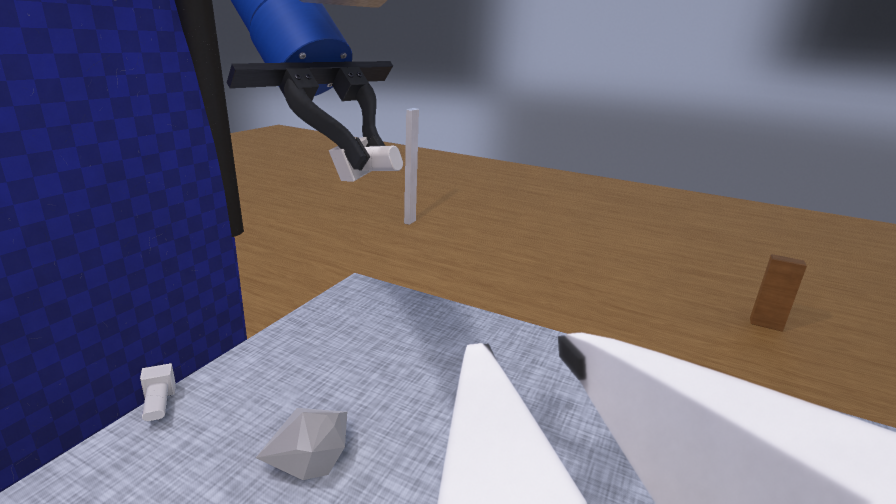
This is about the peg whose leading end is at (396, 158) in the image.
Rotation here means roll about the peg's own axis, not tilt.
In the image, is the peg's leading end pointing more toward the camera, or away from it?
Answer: Toward
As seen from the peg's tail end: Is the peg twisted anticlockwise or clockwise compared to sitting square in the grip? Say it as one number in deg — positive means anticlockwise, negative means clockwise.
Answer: -15
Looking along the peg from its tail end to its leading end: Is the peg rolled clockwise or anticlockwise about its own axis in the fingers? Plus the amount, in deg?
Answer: 15 degrees clockwise
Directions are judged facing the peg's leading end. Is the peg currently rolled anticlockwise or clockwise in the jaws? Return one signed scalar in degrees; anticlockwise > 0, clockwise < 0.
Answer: 15
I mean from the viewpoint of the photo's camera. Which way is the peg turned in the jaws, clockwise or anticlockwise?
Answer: Anticlockwise
